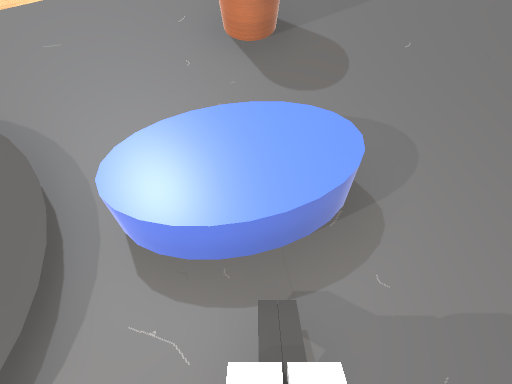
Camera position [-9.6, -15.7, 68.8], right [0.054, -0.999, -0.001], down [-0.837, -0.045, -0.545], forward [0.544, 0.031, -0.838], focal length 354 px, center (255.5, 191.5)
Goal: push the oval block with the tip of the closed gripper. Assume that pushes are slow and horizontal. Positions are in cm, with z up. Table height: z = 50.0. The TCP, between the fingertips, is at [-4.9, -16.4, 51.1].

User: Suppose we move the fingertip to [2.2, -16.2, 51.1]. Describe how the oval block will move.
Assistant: It slides, and turns counterclockwise by about 20° (seen from above).

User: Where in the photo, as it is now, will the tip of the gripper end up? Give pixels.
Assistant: [275, 190]

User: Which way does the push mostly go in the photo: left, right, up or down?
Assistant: up
